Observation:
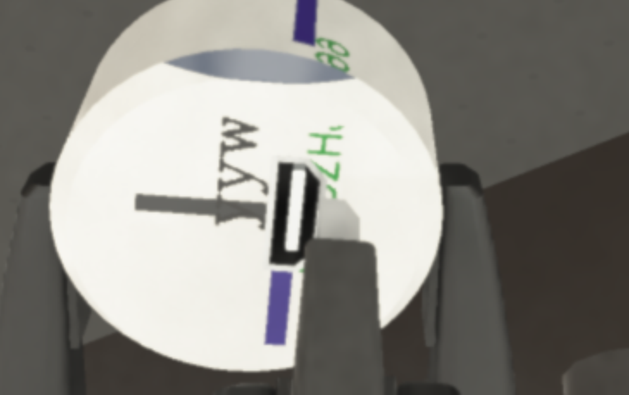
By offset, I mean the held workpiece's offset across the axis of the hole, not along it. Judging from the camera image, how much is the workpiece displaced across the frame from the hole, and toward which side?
4.7 mm toward the right

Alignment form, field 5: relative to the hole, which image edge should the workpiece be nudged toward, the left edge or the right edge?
Left edge

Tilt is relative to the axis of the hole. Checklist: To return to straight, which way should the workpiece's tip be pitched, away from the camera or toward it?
The tip should be pitched 5.7° toward the camera.

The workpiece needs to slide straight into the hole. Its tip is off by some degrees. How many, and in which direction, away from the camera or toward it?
5.7 degrees, away from the camera.

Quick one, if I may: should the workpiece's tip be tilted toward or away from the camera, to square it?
Toward
